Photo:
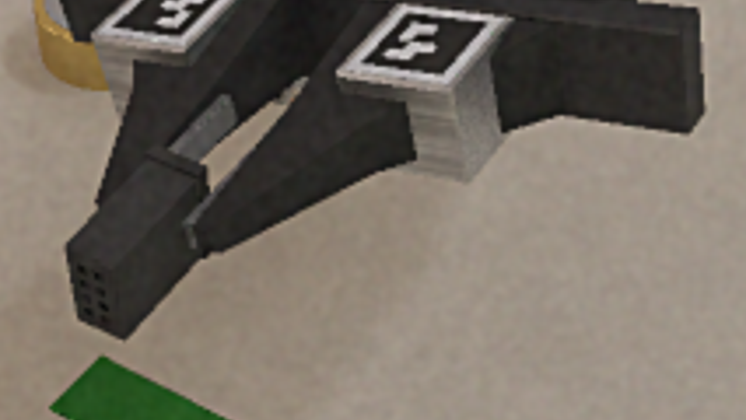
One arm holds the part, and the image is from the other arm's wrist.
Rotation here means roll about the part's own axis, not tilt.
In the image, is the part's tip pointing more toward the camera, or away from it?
toward

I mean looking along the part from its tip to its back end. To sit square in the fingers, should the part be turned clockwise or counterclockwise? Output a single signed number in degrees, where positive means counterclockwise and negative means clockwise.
13

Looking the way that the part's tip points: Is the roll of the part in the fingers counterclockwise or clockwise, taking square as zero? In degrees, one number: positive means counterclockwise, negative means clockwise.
13
